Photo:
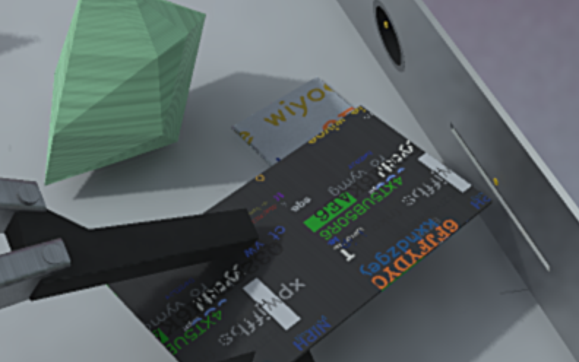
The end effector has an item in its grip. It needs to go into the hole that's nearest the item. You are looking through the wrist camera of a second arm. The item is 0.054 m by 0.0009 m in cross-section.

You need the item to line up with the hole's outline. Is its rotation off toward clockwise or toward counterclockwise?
It's off toward counterclockwise.
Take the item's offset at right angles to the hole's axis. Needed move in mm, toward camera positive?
14.0 mm
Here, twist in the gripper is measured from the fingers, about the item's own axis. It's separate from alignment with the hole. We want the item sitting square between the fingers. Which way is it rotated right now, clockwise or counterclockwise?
Right now it's rotated counterclockwise, by 25°.
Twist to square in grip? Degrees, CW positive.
+25°
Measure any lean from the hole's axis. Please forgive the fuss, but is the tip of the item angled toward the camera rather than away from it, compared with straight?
No
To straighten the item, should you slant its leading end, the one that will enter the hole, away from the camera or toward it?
toward
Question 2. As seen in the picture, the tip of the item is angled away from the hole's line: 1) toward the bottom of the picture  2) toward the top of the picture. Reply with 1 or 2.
2
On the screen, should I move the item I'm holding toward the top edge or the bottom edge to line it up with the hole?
bottom
